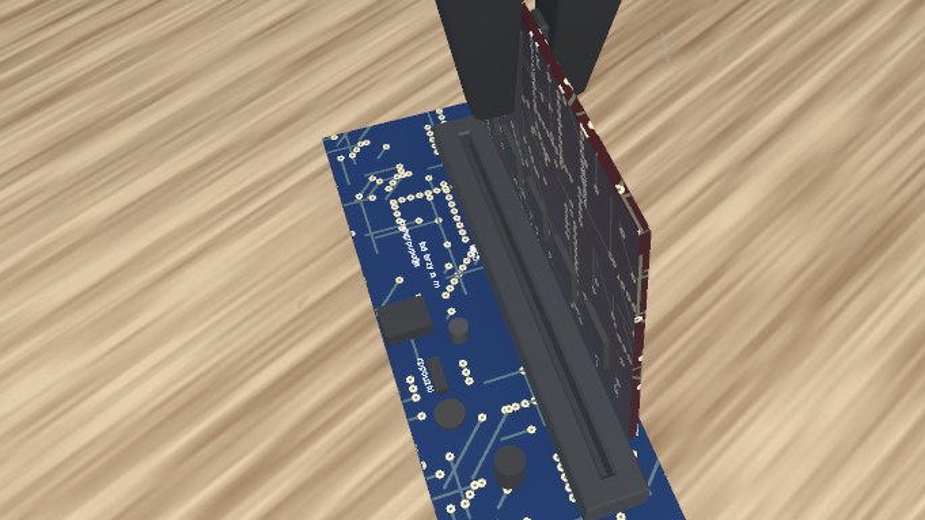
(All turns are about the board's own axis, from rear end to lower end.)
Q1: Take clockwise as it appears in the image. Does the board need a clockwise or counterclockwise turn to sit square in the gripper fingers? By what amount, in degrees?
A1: 0°

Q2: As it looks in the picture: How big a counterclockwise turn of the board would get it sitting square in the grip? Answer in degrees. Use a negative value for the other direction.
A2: 0

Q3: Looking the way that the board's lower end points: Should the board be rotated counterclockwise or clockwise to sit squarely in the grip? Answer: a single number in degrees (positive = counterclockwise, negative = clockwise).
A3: 0
